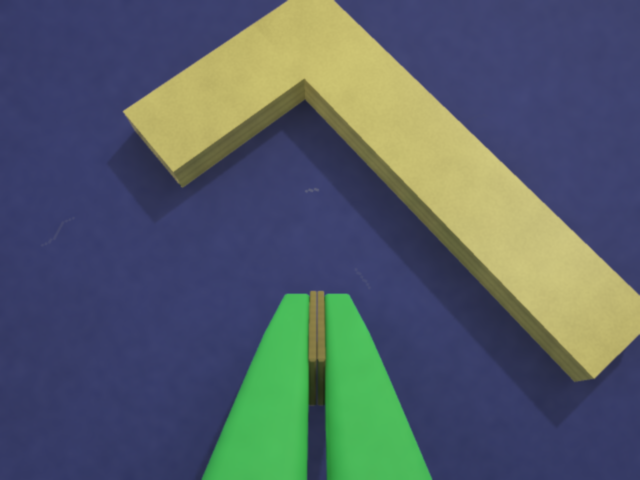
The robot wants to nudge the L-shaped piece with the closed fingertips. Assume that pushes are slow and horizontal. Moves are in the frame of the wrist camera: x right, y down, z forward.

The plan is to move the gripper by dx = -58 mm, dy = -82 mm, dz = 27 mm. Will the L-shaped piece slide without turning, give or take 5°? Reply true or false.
false

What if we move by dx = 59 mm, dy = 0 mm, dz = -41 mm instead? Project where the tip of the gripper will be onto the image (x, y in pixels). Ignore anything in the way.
(605, 335)
